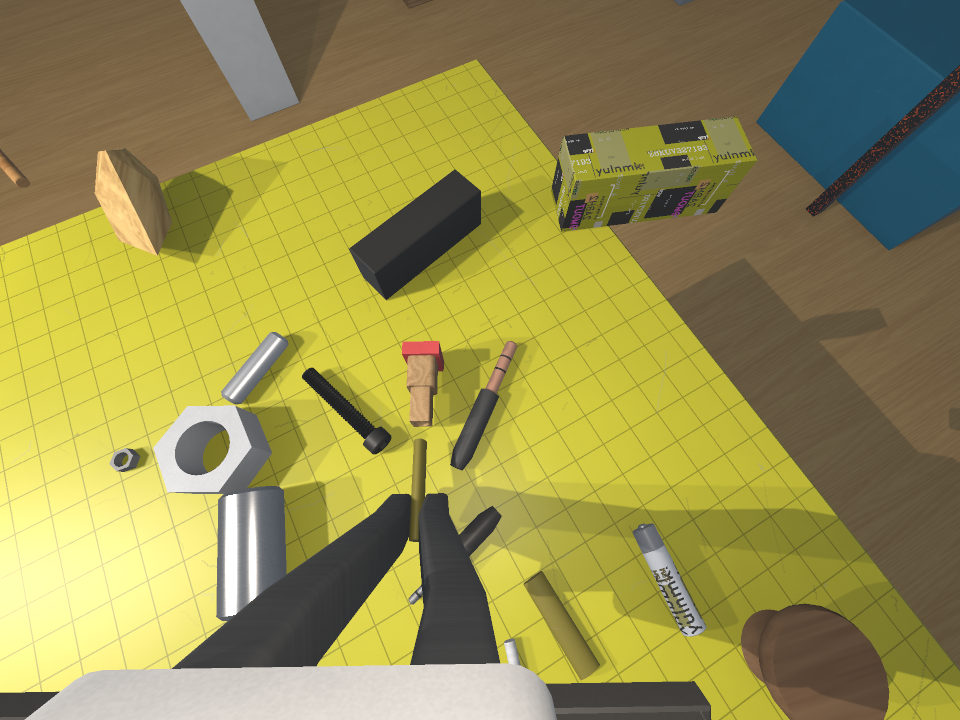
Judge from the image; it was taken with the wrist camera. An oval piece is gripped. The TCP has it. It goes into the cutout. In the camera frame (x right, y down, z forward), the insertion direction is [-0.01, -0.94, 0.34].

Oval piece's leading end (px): (420, 441)
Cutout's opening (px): (421, 423)
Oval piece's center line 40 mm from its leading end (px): (416, 536)
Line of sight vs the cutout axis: 79°
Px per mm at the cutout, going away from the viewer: 0.4
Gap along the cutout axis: 9 mm
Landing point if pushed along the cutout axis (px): (421, 423)

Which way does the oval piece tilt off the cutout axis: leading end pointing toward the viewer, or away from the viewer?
Away

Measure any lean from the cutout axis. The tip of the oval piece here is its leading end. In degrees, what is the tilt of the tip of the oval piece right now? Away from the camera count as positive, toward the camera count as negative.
+9°

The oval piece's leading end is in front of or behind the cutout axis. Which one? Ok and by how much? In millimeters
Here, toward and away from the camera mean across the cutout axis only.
Can't tell exactly from this view: somewhere between 6 mm in front and 4 mm behind. I'd look again from closer, or from another side.

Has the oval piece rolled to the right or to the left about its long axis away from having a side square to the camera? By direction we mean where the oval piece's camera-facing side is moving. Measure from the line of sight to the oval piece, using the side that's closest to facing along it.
Left

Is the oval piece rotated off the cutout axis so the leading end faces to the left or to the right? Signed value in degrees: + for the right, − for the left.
1
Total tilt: 9°
